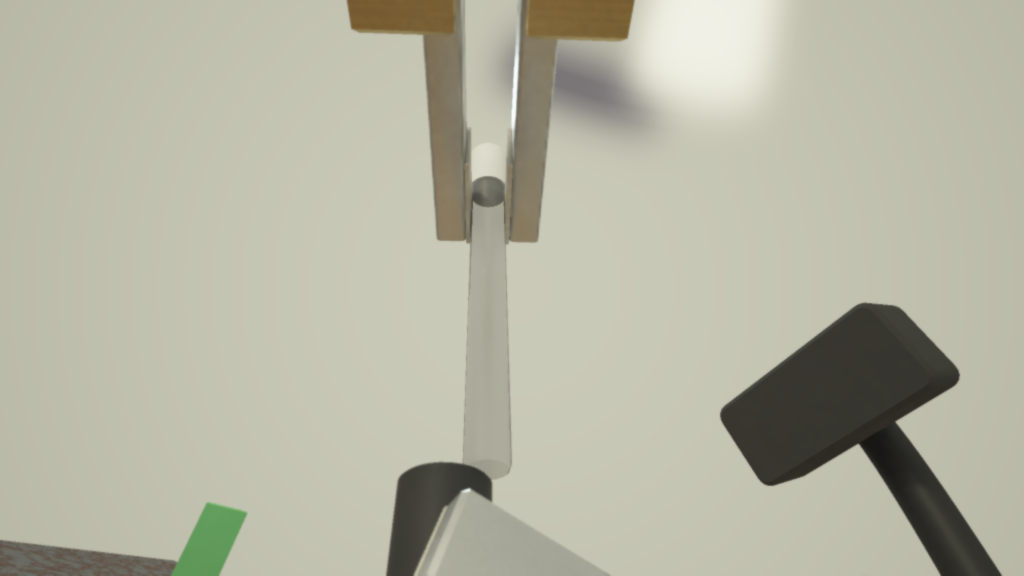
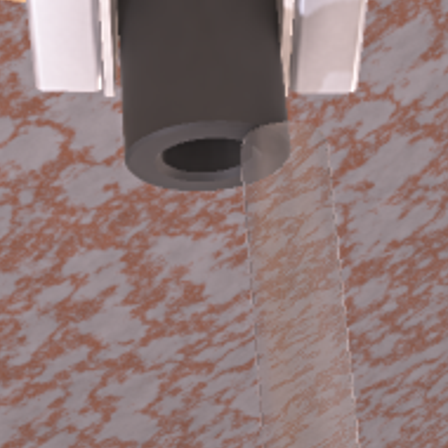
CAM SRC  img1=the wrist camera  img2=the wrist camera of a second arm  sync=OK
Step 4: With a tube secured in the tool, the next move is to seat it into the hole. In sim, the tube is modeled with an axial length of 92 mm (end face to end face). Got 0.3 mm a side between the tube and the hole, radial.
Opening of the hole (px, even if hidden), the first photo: (445, 482)
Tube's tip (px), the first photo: (487, 470)
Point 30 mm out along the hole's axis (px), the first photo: (454, 345)
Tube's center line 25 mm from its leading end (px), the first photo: (487, 351)
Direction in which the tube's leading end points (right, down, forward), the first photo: [0.03, 0.73, -0.69]
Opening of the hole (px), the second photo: (208, 160)
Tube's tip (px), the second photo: (283, 138)
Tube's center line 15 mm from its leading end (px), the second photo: (296, 287)
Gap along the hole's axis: 0.2 mm
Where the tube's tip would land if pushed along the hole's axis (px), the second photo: (283, 137)
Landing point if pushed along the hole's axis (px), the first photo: (487, 471)

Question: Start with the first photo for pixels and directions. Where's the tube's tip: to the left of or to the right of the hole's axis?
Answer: Right

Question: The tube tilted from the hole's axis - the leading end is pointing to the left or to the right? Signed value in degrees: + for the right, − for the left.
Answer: +0.5

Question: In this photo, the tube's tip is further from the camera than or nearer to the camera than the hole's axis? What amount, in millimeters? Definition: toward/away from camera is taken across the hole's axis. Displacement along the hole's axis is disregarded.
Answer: 4.7 mm nearer

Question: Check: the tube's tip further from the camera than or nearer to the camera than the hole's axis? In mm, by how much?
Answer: 4.7 mm nearer

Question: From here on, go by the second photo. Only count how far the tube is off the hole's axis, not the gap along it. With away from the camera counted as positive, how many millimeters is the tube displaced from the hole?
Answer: -4.1 mm

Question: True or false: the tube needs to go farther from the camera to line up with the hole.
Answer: True
